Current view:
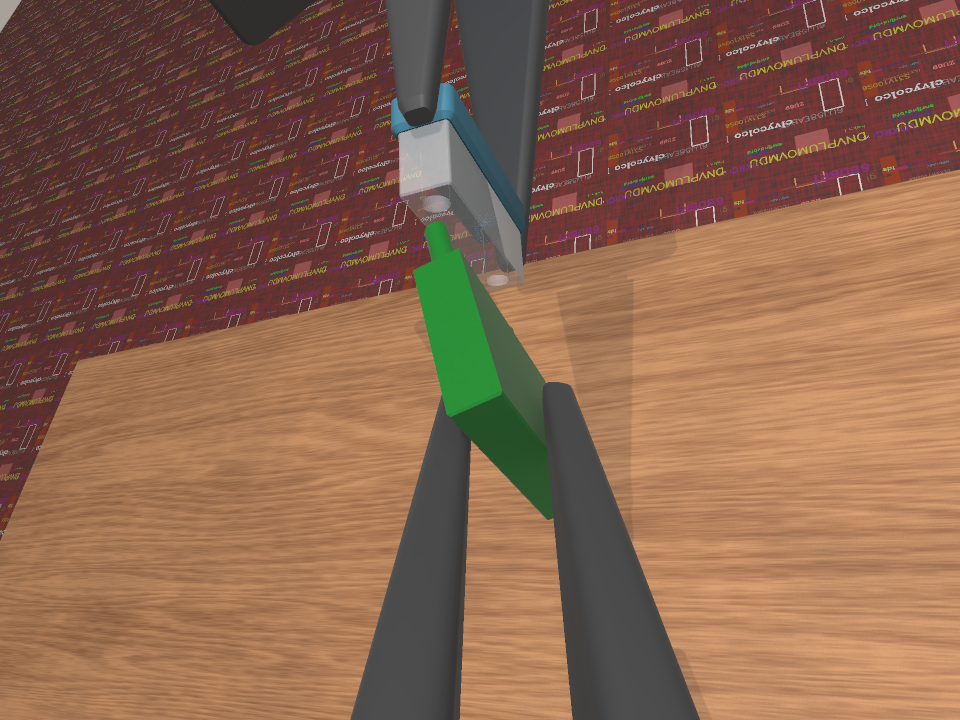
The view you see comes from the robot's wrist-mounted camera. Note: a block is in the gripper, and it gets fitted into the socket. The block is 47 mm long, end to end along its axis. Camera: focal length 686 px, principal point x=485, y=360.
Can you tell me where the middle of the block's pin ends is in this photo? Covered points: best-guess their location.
x=472, y=284
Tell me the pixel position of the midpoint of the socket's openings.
x=469, y=246
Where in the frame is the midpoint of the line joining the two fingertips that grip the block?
x=507, y=393
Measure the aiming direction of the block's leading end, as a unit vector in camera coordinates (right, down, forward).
[-0.22, -0.76, 0.61]
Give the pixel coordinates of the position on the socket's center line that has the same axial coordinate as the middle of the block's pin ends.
x=472, y=284
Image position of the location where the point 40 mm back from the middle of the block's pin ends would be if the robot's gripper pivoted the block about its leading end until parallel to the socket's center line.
x=482, y=462
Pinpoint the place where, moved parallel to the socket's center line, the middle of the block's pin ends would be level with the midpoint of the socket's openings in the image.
x=470, y=246
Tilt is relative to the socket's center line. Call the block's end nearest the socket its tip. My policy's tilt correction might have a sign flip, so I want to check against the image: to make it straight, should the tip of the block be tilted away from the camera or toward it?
The tip should be tilted toward the camera.
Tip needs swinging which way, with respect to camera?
Toward the camera.
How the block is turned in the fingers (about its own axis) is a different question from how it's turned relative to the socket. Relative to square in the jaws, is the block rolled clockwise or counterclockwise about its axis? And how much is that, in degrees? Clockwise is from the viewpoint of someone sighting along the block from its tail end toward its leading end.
counterclockwise, 23 degrees
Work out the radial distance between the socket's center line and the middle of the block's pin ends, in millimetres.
0.1 mm
